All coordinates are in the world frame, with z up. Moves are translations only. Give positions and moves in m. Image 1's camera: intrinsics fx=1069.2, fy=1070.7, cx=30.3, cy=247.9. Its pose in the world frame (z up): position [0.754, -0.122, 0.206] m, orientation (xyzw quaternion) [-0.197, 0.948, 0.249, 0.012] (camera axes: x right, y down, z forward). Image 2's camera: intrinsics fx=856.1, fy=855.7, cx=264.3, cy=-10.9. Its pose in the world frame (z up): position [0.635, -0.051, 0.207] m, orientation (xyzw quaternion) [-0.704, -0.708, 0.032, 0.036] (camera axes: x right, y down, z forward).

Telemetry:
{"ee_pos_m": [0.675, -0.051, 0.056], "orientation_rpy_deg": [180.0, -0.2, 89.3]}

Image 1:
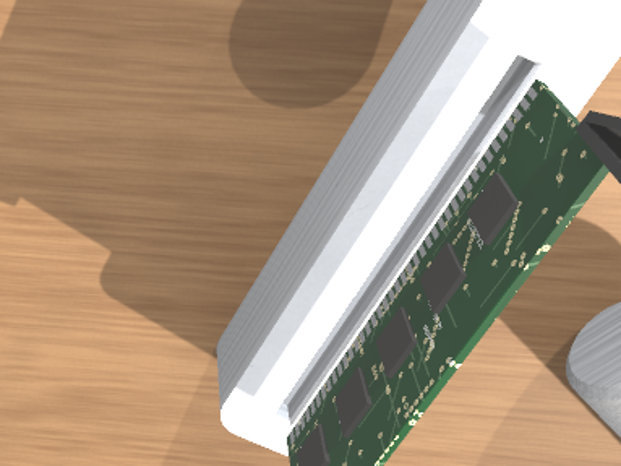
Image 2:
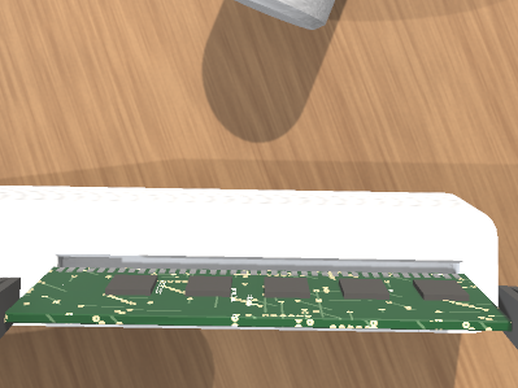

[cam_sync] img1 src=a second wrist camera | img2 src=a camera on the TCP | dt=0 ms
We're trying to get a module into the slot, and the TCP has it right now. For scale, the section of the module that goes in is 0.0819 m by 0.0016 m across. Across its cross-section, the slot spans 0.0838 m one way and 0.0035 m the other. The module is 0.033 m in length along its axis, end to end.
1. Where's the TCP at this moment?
[0.675, -0.051, 0.056]
